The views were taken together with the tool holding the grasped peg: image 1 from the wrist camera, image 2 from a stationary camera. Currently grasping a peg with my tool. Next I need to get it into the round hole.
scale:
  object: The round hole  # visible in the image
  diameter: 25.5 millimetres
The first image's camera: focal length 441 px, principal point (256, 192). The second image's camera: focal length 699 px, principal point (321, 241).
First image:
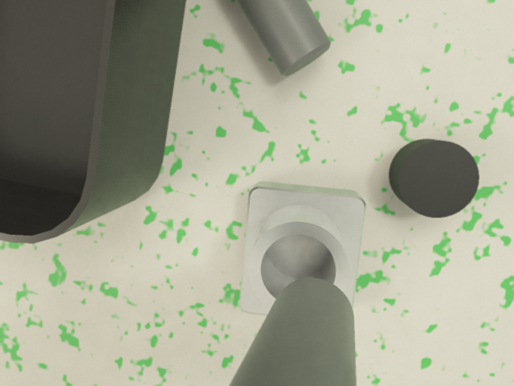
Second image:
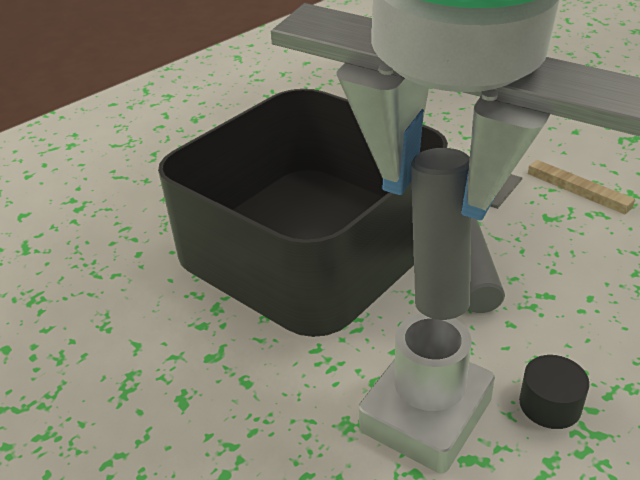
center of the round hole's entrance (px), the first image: (297, 270)
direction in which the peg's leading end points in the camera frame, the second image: [0.09, 0.86, 0.51]
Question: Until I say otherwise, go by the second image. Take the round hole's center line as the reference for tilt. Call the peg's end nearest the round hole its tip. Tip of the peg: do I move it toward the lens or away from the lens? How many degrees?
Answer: Away from the lens, 7°
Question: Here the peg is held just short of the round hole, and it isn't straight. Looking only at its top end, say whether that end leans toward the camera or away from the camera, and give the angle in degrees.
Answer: Away from the camera, 7°
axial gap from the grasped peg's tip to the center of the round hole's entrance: 2.60 cm
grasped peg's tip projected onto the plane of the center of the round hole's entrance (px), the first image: (311, 283)
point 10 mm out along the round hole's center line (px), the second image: (434, 322)
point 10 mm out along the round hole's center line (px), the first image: (297, 281)
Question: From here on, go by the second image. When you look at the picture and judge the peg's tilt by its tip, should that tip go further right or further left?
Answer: The tip should go further left.
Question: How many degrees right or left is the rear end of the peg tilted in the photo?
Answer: 4° left.
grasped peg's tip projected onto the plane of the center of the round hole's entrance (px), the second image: (438, 347)
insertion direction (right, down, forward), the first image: [0.10, -0.16, 0.98]
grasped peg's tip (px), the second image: (442, 305)
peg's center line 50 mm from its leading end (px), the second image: (441, 201)
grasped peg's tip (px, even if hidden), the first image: (312, 316)
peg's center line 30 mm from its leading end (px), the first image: (301, 363)
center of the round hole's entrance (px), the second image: (433, 338)
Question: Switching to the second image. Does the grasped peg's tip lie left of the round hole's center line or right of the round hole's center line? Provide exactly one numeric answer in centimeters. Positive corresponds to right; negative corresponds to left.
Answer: +0.29
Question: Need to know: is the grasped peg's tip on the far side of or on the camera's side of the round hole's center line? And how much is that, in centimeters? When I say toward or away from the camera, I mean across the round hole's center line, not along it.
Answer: camera's side, 0.55 cm
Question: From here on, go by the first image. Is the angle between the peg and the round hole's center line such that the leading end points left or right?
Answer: right
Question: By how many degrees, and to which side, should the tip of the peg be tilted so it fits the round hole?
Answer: 6° to the left
